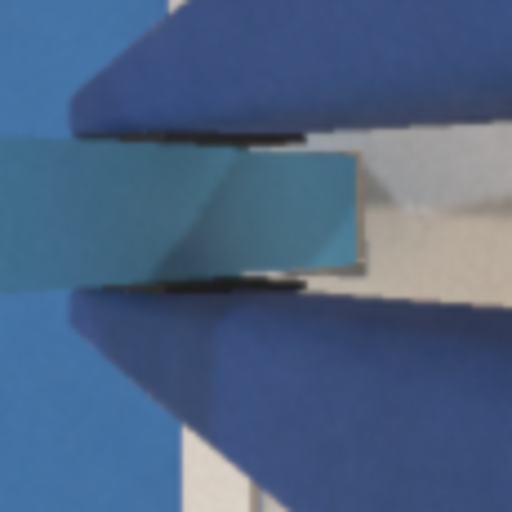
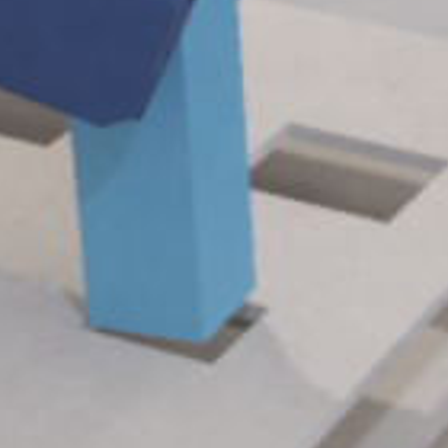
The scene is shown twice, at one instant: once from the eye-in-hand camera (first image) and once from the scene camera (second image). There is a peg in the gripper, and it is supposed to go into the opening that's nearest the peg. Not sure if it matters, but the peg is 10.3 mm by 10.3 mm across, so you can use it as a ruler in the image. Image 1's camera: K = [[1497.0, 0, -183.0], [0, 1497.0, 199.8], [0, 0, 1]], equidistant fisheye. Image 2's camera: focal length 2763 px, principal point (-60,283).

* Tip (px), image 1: (307,209)
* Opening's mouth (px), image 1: (313,213)
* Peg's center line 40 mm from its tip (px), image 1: (65,212)
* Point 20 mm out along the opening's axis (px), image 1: (186,228)
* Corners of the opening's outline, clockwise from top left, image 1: (262,153), (362,151), (365,276), (266,272)
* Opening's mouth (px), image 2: (175,316)
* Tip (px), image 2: (172,306)
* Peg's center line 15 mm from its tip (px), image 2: (159,137)
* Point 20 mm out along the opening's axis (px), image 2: (192,90)
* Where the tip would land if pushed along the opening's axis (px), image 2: (171,318)
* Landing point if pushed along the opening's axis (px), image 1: (314,209)
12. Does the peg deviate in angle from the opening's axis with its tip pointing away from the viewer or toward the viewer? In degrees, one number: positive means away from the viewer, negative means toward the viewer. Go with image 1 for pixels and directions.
8
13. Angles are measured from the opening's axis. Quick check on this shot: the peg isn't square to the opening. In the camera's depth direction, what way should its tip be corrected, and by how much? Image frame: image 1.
Toward the camera, 8°
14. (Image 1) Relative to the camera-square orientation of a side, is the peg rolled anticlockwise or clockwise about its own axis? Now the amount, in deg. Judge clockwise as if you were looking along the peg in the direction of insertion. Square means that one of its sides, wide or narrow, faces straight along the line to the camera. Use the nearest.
Clockwise, 1°
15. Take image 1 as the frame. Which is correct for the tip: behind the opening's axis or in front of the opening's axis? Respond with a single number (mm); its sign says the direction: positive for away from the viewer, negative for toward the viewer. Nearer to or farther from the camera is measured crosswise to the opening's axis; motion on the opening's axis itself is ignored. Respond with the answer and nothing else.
0
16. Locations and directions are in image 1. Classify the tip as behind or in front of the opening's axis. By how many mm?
0 mm
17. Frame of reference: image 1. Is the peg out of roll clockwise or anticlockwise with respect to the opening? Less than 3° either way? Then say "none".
none
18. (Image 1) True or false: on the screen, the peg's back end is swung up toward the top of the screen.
True
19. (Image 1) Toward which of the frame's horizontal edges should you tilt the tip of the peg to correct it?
Toward the top edge
